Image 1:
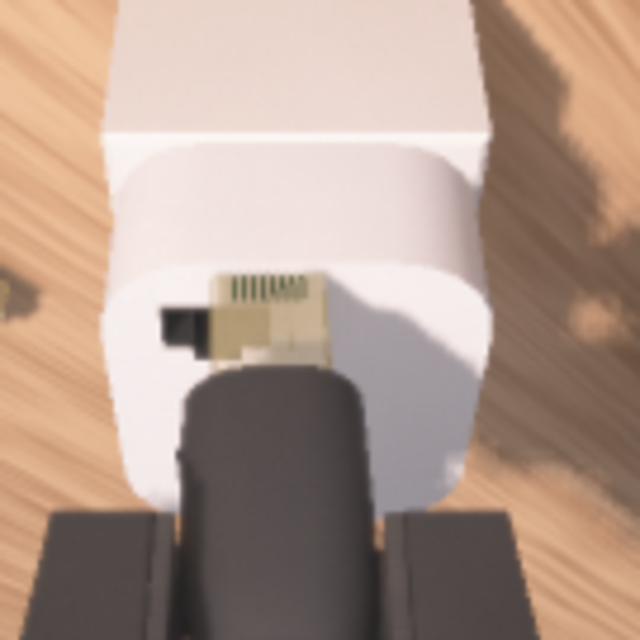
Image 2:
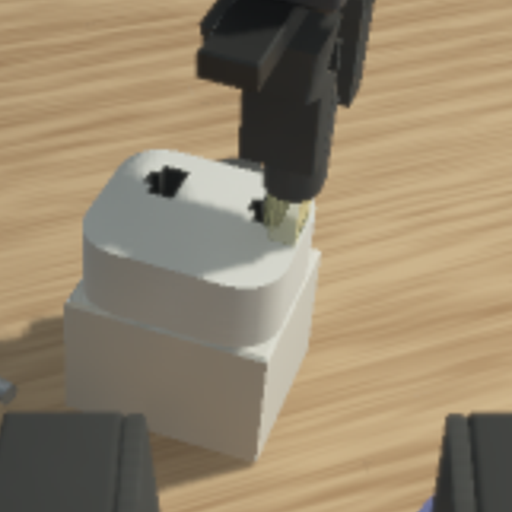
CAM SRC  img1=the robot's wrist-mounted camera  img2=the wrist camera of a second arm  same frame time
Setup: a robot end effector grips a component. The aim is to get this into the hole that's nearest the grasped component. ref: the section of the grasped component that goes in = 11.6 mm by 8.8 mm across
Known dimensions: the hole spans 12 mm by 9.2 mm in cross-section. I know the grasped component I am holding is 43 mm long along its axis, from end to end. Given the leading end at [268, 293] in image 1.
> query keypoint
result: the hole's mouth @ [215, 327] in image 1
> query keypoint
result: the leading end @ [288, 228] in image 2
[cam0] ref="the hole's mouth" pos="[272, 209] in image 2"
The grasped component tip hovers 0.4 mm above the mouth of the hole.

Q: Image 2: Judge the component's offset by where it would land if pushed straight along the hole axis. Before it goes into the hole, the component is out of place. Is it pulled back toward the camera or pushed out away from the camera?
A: Pulled back

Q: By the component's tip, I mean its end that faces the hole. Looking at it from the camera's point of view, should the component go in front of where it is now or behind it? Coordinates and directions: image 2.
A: behind

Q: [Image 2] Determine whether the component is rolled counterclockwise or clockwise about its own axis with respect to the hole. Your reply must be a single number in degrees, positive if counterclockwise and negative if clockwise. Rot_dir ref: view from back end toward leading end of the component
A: 0

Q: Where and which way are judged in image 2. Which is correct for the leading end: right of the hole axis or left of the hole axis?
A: right

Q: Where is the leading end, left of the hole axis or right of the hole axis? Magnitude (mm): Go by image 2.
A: right, 4.4 mm

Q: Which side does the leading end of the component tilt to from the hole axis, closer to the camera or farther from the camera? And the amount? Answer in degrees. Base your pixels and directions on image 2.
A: farther, 2°
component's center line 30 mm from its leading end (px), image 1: [278, 537]
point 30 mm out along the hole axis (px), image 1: [205, 569]
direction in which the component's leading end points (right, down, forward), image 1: [-0.03, -0.77, 0.63]
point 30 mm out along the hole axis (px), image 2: [283, 106]
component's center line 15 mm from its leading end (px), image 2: [294, 180]
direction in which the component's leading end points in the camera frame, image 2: [-0.10, 0.74, 0.67]
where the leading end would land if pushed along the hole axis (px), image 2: [288, 230]
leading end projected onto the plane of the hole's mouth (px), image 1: [268, 291]

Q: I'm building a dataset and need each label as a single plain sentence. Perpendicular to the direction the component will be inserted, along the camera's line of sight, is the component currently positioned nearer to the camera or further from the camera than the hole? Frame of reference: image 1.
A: It is positioned nearer to the camera.

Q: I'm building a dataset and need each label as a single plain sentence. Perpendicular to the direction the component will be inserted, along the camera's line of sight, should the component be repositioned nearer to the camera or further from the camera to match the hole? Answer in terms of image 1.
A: It should be repositioned further from the camera.

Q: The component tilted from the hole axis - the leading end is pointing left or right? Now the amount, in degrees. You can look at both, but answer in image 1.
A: left, 2°

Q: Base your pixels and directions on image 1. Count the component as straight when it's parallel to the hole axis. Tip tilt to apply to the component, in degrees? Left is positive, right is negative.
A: -2°
